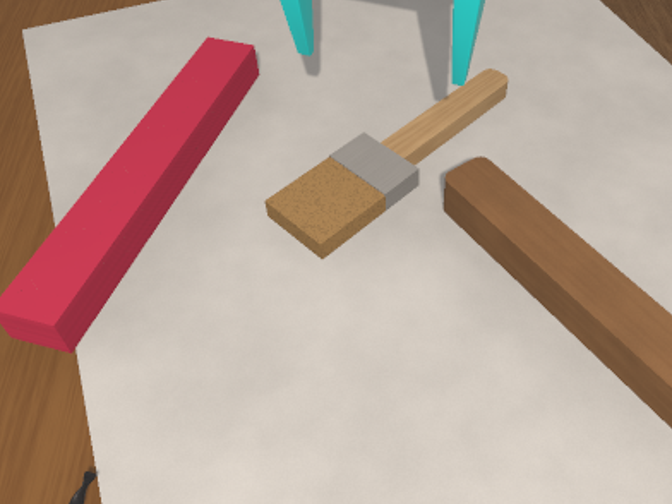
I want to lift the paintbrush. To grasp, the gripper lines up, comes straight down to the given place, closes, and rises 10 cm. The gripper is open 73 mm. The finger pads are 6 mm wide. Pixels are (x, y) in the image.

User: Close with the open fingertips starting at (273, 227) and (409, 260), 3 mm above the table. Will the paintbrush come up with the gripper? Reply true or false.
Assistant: false
